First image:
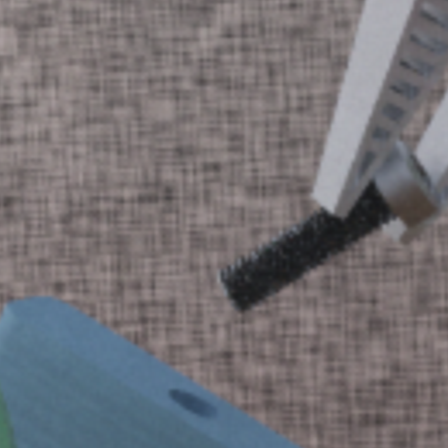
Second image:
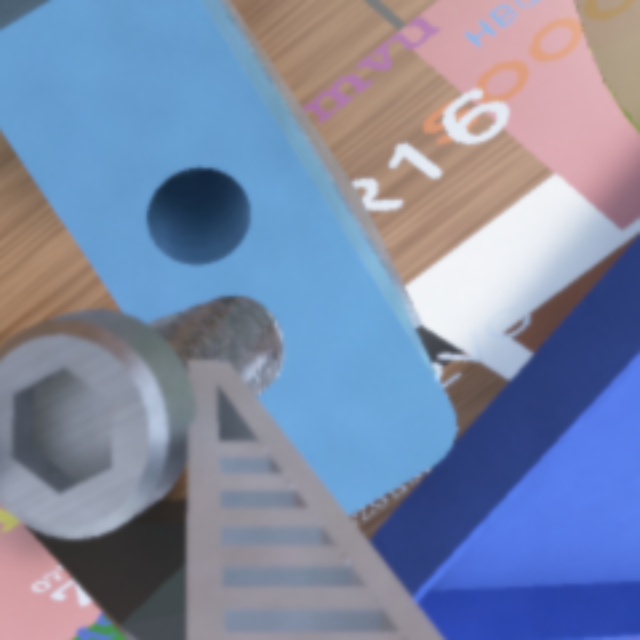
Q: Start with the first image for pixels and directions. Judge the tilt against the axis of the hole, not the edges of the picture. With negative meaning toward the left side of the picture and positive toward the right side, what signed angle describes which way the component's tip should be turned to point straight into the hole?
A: +30.5°
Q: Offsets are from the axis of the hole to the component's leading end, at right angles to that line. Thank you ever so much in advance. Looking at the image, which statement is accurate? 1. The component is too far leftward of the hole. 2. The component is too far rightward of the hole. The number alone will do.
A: 1
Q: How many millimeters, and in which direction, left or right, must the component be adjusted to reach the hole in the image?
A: 3.6 mm, right
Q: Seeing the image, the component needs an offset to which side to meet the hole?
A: The right
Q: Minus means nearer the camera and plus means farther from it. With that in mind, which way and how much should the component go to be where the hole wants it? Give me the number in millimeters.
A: -1.9 mm
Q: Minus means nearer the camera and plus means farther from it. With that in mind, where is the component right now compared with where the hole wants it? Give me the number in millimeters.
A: +1.9 mm
